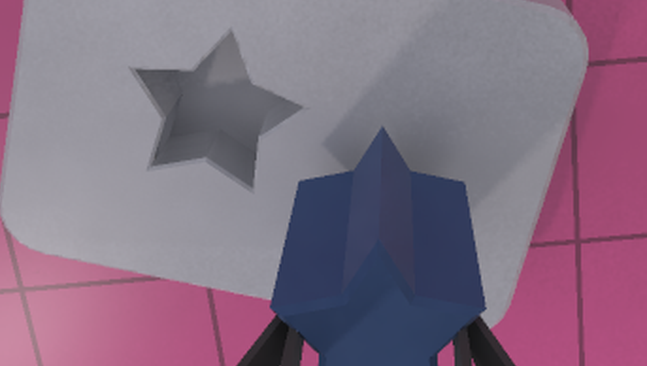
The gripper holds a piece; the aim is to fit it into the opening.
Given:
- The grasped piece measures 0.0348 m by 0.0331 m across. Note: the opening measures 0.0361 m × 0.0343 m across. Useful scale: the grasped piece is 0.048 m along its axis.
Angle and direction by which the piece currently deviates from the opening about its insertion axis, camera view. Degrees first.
13.1° counterclockwise

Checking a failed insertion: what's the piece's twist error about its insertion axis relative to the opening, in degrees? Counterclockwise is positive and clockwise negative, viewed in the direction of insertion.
13.1°

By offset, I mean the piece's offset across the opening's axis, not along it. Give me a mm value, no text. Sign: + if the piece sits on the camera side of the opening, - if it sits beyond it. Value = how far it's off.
-8.8

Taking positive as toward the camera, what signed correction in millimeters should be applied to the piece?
+8.8 mm

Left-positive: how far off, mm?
-38.7 mm

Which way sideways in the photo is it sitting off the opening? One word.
right

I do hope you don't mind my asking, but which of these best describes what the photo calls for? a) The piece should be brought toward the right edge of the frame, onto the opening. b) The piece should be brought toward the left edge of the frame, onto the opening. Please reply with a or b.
b
